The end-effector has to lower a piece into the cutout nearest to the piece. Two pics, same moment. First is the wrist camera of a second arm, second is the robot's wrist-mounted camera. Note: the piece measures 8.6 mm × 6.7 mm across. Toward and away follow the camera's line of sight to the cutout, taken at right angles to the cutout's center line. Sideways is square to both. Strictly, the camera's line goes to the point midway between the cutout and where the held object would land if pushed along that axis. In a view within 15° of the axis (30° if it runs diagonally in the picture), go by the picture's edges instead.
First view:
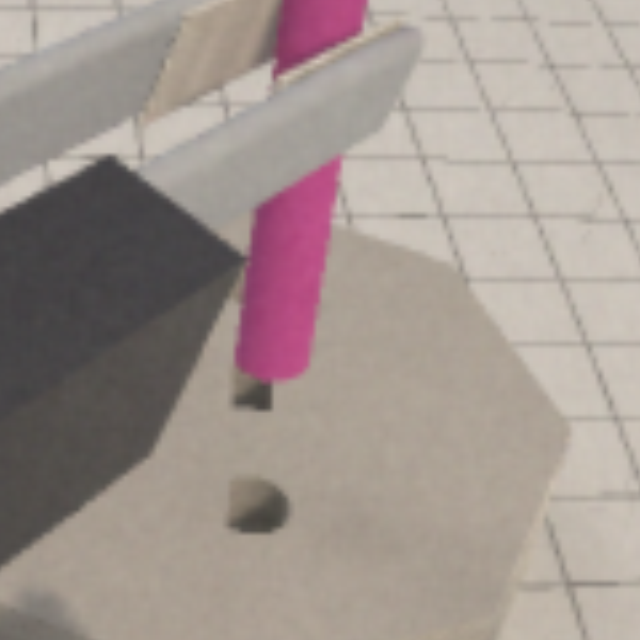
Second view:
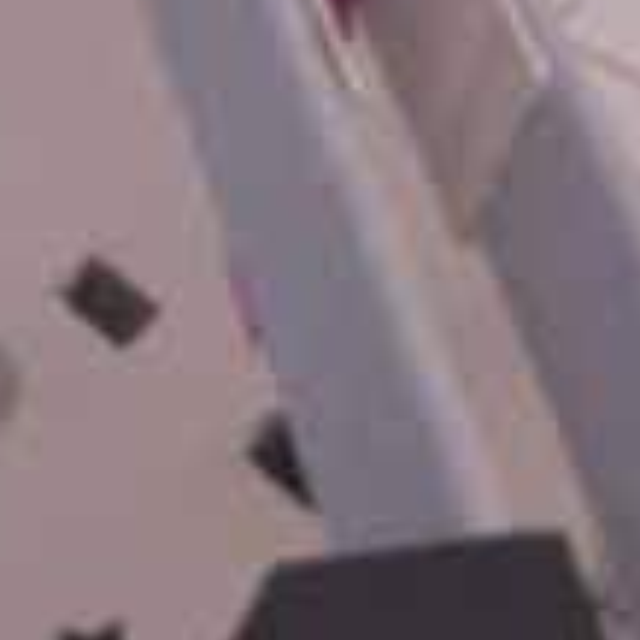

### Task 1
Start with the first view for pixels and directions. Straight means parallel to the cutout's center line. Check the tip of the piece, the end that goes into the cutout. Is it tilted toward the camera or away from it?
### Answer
Toward the camera

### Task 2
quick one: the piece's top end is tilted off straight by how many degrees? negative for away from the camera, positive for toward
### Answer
-7°

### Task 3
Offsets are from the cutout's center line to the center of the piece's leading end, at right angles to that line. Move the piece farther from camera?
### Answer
No

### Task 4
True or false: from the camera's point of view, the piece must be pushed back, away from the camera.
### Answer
False

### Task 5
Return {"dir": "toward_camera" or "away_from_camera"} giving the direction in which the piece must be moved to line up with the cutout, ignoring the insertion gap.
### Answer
{"dir": "toward_camera"}

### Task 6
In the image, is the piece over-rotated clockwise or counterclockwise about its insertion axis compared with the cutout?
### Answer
clockwise

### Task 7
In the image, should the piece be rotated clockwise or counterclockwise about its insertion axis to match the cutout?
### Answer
counterclockwise
